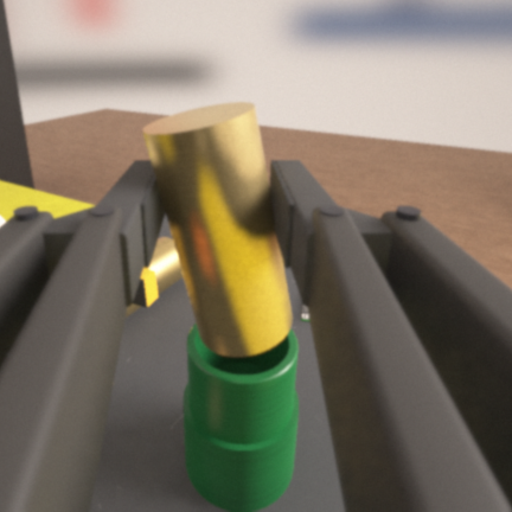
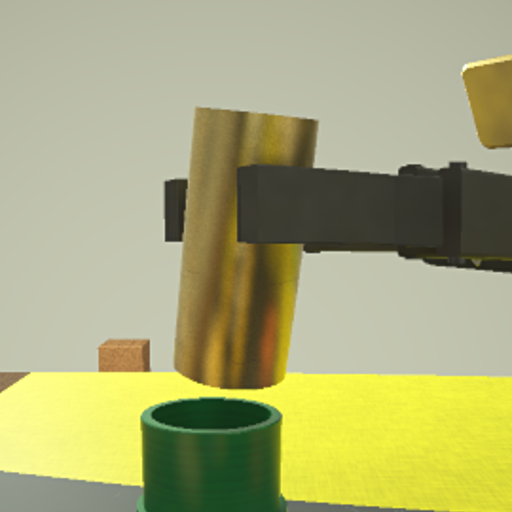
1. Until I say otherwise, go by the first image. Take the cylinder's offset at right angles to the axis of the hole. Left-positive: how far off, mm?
-0.8 mm
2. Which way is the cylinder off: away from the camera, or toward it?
toward
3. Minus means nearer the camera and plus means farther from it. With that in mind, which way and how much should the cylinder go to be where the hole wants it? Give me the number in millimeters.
+5.7 mm
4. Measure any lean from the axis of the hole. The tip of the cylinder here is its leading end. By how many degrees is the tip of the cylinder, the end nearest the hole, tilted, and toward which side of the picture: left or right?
11.9° to the right
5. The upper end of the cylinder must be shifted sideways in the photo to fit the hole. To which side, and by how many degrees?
Right, 11.9°
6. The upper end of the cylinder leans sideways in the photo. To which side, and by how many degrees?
Left, 11.9°
